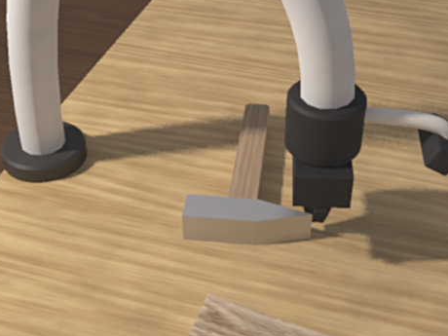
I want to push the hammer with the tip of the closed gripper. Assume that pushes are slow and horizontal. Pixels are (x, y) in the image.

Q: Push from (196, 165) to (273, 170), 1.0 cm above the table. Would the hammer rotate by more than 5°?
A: Yes
